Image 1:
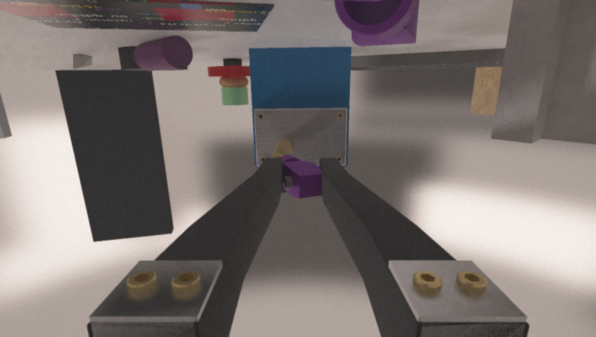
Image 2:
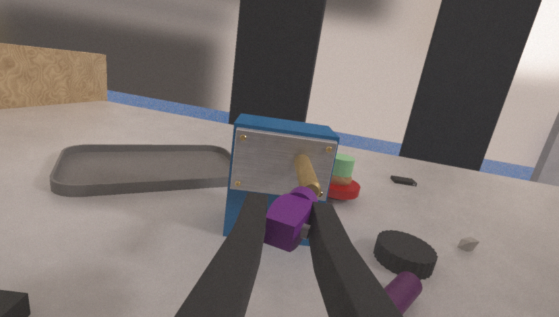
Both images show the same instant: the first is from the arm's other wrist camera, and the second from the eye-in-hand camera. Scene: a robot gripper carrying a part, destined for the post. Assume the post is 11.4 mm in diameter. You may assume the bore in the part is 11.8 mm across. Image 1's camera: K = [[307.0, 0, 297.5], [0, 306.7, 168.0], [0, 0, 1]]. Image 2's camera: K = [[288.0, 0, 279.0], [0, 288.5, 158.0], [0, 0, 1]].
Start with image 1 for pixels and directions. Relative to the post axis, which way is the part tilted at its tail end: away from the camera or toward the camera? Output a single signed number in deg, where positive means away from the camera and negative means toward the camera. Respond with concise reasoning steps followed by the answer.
Leading end at (287, 167)
30 mm back along its center line: (306, 182)
If it were straight, that would be at (284, 183)
The difference has a component of 5.2 px toward the camera
At about 1.89 px/mm, that's 5.2 / 1.89 = 2.8 mm
Its tail end leans asin(2.8 / 30) = 5° that way, so its leading end points away from the camera
=> -5
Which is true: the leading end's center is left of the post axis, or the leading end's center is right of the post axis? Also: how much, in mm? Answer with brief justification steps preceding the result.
Leading end at (287, 167), post at (279, 162)
Gap along the axis ≈ 11.8 mm
Pushed straight on, it lands at (288, 162)
Its miss has a component of 8.3 px right
Scale that way ≈ 1.59 px/mm
Offset = 8.3 / 1.59 = 5.2 mm
=> Right, 5.2 mm
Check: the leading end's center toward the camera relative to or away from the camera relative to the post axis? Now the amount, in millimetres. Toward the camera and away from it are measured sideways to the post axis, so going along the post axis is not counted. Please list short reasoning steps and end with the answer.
Image 1: leading end at (287, 167), post at (279, 162)
Image 2: leading end at (303, 200), post at (311, 191)
Let g be the gap along the axis, d the offset away from image 1's camera, and s the offset to the right in image 1
s ≈ 5.2 mm
In image 1 it looks 1.1 mm out along the axis: 0.27 g + 0.96 d - 0.05 s = 1.1
In image 2 it looks 3.2 mm out along the axis: 0.42 g - 0.69 d - 0.59 s = 3.2
Solving: g = 11.8 mm, d = -1.9 mm
=> Toward, 1.9 mm
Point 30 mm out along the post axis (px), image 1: (275, 177)
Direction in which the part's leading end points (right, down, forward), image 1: [-0.35, -0.25, 0.90]
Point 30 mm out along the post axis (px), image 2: (319, 219)
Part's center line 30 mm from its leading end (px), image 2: (283, 227)
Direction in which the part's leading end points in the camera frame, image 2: [0.34, -0.23, 0.91]
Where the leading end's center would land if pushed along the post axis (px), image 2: (300, 191)
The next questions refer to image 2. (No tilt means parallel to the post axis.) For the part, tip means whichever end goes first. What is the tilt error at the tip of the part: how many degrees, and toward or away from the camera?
9° away from the camera
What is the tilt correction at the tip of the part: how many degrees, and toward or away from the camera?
9° toward the camera
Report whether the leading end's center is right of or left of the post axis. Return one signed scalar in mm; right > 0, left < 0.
-5.3
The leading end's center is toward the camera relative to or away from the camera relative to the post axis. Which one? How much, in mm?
Toward, 1.7 mm
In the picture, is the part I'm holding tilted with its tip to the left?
No
